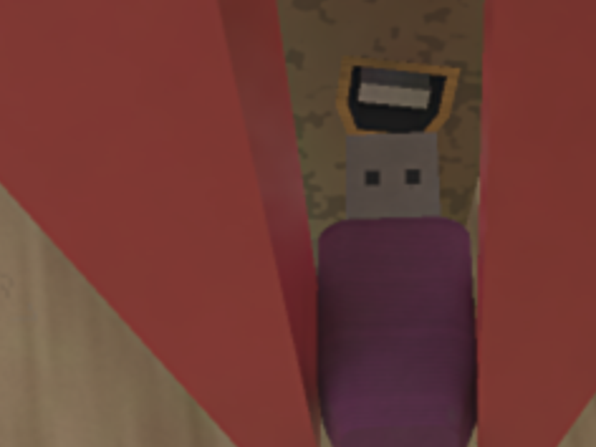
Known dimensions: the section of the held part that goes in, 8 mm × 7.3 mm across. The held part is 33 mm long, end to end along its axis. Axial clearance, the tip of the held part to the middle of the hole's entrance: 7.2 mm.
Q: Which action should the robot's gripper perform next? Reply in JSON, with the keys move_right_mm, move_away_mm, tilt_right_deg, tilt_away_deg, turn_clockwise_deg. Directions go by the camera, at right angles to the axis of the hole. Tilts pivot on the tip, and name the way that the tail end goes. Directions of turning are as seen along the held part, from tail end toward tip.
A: {"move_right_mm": 0.2, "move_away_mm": -0.2, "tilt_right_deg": -1, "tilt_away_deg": 4, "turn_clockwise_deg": 10}
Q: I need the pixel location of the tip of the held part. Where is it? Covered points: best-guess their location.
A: (392, 162)
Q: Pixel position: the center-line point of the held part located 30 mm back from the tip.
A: (399, 426)
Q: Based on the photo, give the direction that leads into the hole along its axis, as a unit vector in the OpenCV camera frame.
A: [-0.03, -0.88, 0.48]
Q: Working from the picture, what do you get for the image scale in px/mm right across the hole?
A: 10.8
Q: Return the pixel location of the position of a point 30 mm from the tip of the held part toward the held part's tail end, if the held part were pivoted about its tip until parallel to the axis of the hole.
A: (395, 441)
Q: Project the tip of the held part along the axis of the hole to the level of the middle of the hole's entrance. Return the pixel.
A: (392, 103)
